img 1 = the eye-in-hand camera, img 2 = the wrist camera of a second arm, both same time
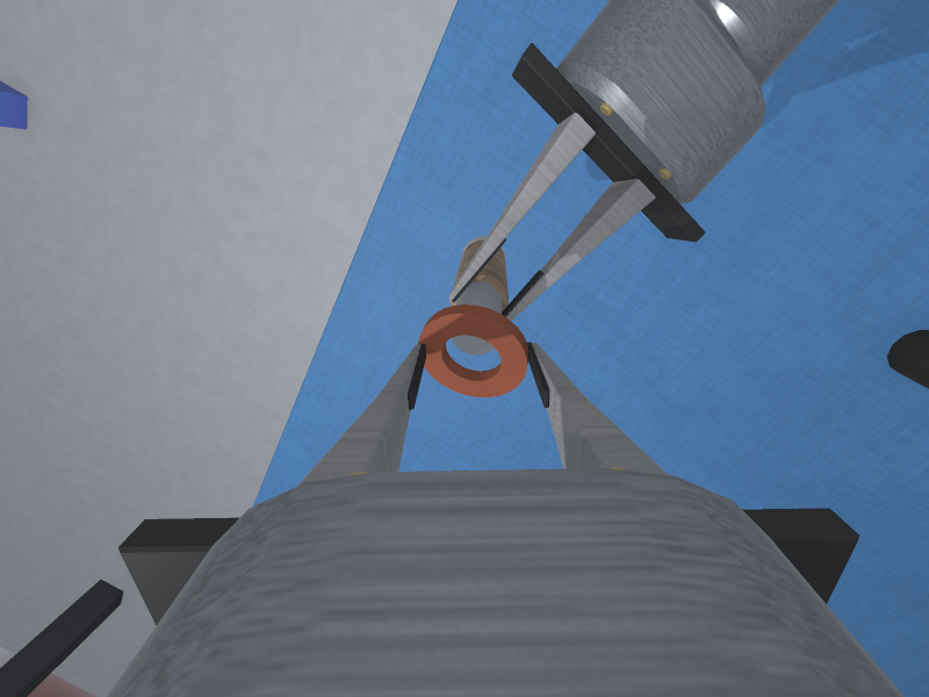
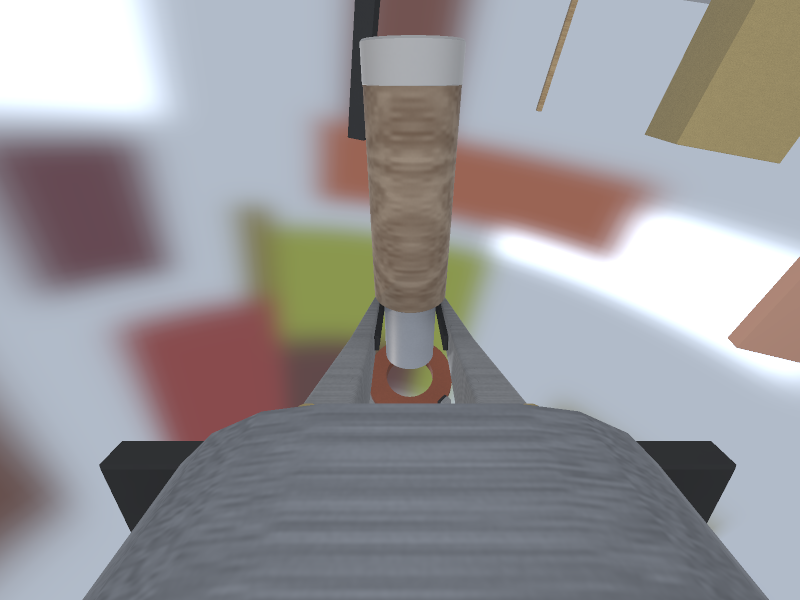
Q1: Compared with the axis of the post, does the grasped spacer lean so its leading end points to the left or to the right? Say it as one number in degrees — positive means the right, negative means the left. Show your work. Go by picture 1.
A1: Leading end at [474, 349]
10 mm back along its center line: [468, 367]
If it were straight, that would be at [473, 362]
The difference has a component of 4.4 px to the left
At about 2.74 px/mm, that's 4.4 / 2.74 = 1.6 mm
Its rear end leans asin(1.6 / 10) = 9° that way, so its leading end points to the right
Final answer: 9
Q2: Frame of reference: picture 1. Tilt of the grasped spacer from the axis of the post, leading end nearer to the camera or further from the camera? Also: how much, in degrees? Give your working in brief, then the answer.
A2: Leading end at [474, 349]
10 mm back along its center line: [468, 367]
If it were straight, that would be at [473, 362]
The difference has a component of 5.9 px further from the camera
At about 2.36 px/mm, that's 5.9 / 2.36 = 2.5 mm
Its rear end leans asin(2.5 / 10) = 14° that way, so its leading end points nearer to the camera
Final answer: nearer, 14 deg
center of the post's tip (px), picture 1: [476, 332]
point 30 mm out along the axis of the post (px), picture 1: [472, 369]
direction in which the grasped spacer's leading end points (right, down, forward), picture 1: [0.24, -0.64, 0.73]
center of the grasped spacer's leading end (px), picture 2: [409, 374]
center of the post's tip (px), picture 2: [409, 352]
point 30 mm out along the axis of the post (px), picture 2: [409, 394]
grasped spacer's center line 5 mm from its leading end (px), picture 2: [409, 378]
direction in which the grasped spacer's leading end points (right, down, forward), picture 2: [-0.01, -0.64, -0.77]
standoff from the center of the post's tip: 15.0 mm
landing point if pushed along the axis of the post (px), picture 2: [409, 351]
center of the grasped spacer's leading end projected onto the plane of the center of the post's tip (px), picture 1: [476, 332]
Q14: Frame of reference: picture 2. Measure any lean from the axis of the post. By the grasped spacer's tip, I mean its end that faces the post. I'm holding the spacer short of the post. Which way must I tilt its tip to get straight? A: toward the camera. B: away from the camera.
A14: B
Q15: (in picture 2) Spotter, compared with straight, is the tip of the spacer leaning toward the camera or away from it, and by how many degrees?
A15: Toward the camera, 17°
